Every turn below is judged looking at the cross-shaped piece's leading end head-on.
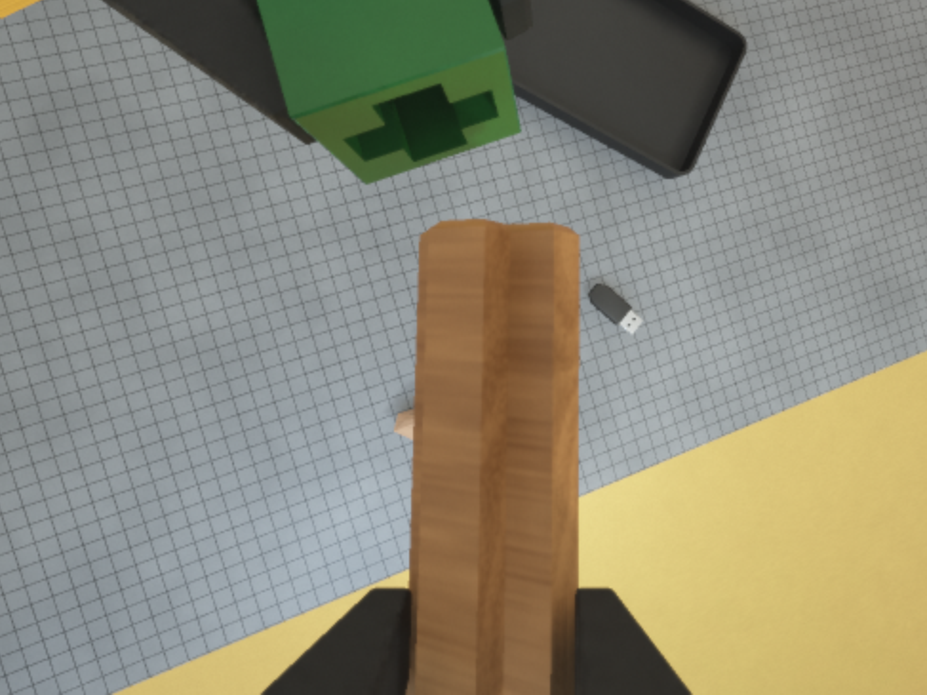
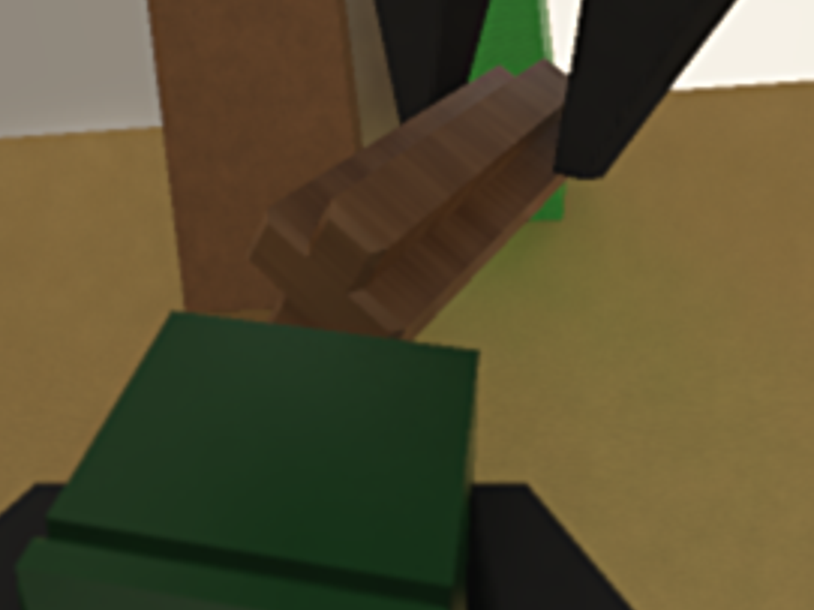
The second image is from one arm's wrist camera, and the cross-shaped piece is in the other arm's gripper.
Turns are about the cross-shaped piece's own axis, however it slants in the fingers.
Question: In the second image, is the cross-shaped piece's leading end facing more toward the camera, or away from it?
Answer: Toward

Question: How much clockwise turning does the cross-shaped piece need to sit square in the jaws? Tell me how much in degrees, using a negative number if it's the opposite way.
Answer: -25

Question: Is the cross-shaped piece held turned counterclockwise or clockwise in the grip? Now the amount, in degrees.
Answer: Clockwise, 25°
